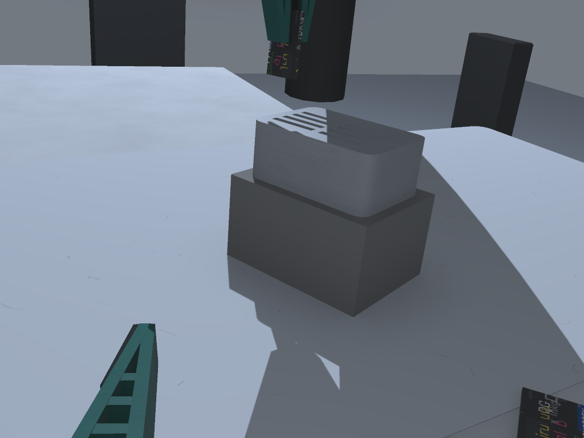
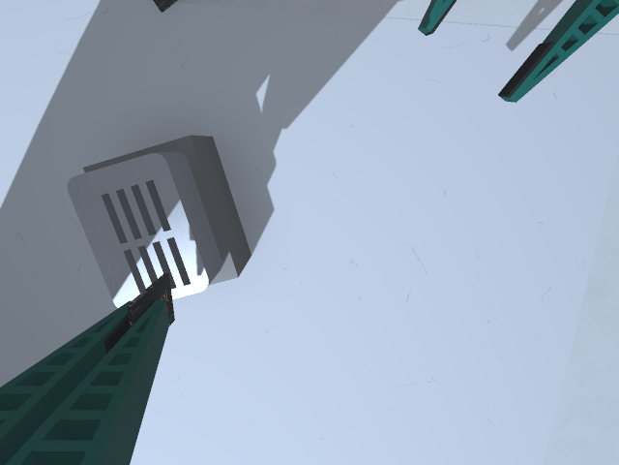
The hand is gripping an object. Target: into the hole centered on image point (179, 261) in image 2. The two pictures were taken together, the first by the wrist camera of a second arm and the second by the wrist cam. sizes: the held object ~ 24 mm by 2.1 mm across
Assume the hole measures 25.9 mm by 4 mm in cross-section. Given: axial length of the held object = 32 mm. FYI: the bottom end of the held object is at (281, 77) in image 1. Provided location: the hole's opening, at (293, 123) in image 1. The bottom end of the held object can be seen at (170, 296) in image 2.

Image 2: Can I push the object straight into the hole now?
Not yet. Tilt the object's tail end 5 degrees to the right and 5 degrees toward the top of the picture, pivoting on its leading end. Turn it 16 degrees anticlockwise, as seen from its tail end. Shift the object 2.6 mm to the left and 10.4 mm toward the top of the picture. Then slide it straight in.
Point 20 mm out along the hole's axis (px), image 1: (297, 84)
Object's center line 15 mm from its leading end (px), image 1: (284, 46)
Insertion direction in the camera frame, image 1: [-0.09, 0.91, 0.40]
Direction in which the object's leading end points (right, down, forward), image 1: [-0.12, 0.95, 0.29]
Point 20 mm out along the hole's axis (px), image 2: (164, 274)
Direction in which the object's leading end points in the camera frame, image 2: [0.12, -0.29, 0.95]
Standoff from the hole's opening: 21.4 mm
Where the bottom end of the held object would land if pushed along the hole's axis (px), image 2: (185, 281)
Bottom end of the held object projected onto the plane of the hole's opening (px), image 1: (277, 118)
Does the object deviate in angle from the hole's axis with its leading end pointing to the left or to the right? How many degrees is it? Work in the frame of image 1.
Left, 2 degrees
